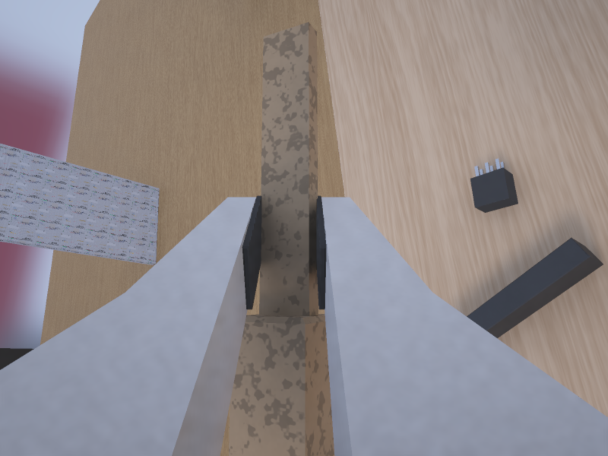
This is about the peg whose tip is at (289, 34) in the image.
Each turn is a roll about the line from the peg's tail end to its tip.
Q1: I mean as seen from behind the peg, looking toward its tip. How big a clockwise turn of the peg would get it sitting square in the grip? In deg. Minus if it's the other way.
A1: 28
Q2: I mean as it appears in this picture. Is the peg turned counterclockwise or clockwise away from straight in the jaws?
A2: Counterclockwise
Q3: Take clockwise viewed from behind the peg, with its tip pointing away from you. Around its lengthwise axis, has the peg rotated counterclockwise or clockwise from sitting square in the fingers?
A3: Counterclockwise
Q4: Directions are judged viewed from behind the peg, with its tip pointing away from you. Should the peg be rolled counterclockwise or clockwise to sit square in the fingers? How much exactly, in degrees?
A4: Clockwise, 28°
